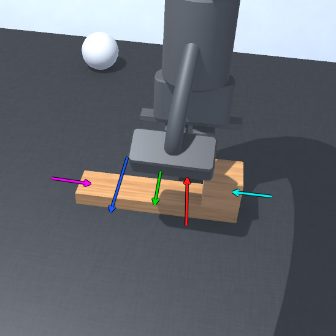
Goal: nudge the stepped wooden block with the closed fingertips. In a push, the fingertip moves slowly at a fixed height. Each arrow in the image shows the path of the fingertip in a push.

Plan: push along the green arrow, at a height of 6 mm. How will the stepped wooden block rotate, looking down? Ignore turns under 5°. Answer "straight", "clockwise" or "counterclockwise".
counterclockwise
